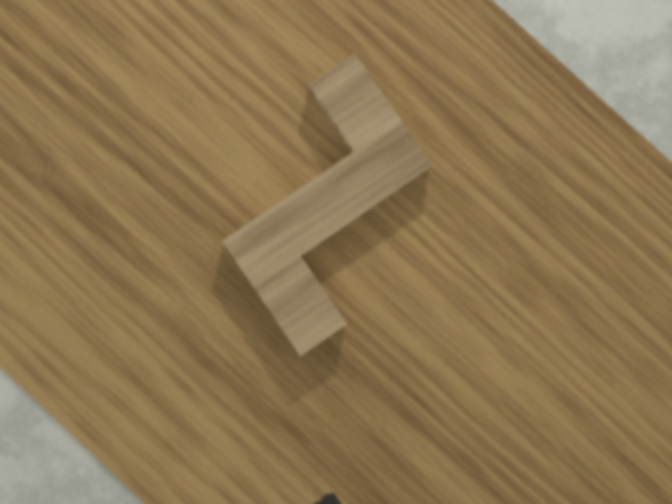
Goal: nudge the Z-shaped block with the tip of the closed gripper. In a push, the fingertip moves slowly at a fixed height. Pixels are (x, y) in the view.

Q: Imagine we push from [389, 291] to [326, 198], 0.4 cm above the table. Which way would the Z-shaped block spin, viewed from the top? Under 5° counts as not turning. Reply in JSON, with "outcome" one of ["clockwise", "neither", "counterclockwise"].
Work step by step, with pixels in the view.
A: In the view, it goes mostly up.
The center of mass is at [327, 203].
The push's line passes through the center of mass.
Pushing up, through the center of mass, slides it with almost no turn.
Answer: {"outcome": "neither"}
